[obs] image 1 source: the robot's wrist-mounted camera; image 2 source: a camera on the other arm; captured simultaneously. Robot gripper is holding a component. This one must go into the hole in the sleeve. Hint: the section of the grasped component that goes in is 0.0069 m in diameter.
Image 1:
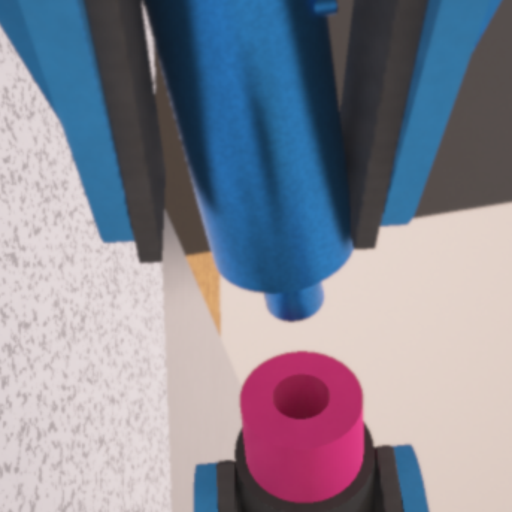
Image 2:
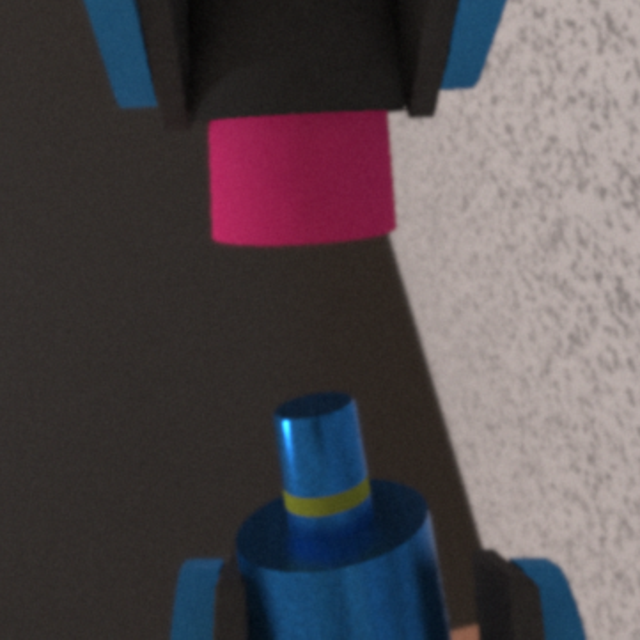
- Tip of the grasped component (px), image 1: (295, 301)
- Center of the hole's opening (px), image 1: (301, 395)
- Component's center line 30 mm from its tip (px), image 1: (248, 64)
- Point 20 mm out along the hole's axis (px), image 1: (293, 267)
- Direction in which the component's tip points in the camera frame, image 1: [0.16, 0.84, 0.51]
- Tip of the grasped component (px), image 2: (313, 404)
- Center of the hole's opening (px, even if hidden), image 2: (304, 231)
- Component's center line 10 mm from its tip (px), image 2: (334, 538)
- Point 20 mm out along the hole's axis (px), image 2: (319, 488)
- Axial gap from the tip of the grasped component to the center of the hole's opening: 14.1 mm
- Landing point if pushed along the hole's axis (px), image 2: (303, 229)
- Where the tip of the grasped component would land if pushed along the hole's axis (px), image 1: (300, 388)

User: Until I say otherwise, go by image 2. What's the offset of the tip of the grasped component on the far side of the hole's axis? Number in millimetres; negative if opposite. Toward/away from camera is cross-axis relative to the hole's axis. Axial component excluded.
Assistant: +1.2

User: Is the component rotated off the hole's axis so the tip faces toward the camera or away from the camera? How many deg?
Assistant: Away, 3 deg

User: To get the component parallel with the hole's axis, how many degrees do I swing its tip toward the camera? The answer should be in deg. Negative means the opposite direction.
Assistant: +3

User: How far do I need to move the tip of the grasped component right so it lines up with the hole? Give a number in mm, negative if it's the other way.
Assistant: +0.1

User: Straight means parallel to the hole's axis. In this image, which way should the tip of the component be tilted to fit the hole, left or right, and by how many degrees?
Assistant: Right, 6 degrees

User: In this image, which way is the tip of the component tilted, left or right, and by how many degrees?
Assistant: Left, 6 degrees

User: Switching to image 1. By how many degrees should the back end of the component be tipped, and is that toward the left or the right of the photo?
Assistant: 6°, toward the right.

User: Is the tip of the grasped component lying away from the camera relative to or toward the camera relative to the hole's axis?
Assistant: Away

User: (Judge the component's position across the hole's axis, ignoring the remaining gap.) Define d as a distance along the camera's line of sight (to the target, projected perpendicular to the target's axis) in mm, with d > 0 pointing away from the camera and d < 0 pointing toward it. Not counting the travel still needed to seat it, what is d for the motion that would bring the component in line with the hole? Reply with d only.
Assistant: -1.2
